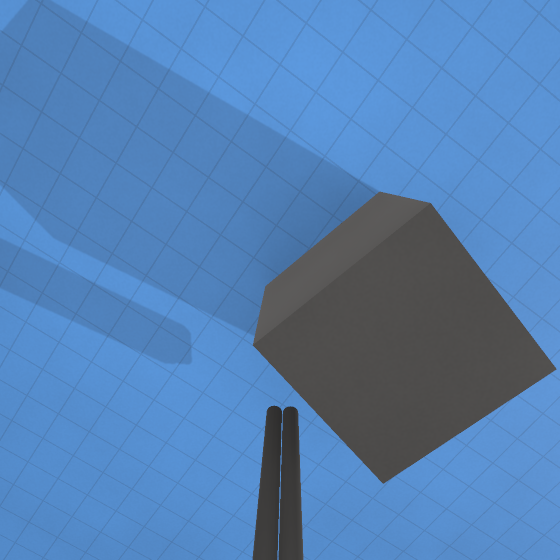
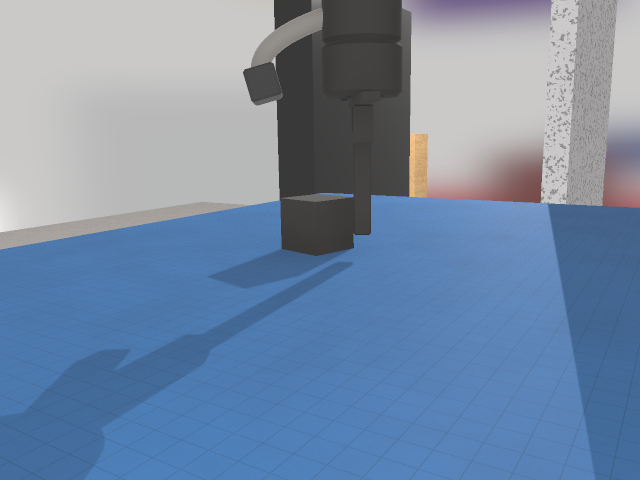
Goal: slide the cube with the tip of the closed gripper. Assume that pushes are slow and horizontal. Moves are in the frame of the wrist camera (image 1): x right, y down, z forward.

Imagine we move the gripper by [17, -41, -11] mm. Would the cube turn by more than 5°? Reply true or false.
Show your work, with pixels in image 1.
The push goes from [282, 424] to [351, 276].
In image 1, it goes mostly up.
The center of mass is at [381, 319]. Projected to the push's height, it's at [376, 311].
The push's line passes left of the center of mass.
Pushing up, left of the center of mass, turns it clockwise.
Answer: true
